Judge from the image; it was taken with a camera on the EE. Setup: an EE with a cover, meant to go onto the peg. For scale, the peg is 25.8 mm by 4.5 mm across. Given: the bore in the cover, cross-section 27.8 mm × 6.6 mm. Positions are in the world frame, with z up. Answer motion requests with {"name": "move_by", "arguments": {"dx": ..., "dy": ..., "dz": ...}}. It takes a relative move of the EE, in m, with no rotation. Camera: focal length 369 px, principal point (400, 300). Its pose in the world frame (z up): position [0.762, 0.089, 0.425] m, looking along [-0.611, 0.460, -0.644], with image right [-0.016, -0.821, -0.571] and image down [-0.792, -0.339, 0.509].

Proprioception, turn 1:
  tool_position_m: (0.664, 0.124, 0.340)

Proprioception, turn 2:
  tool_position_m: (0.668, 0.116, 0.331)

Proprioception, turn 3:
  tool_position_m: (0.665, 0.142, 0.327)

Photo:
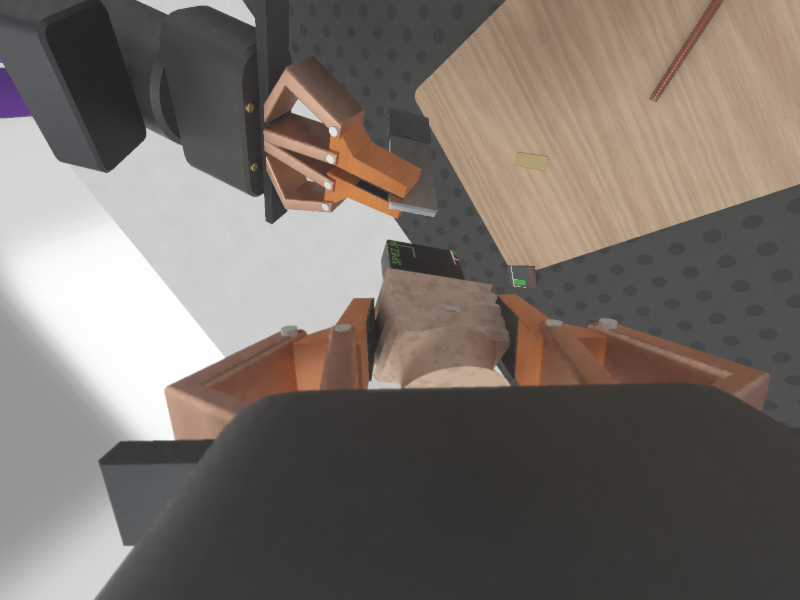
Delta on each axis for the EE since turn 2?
(-0.003, 0.026, -0.004)
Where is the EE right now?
(0.665, 0.142, 0.327)
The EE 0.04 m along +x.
{"name": "move_by", "arguments": {"dx": 0.040, "dy": 0.000, "dz": 0.000}}
